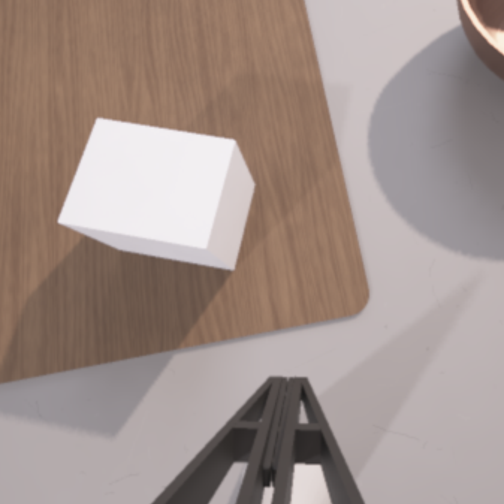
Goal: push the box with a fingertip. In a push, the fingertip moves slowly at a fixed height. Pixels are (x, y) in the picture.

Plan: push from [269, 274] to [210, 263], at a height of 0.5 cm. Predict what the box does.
It slides, and turns clockwise by about 15° (seen from above).
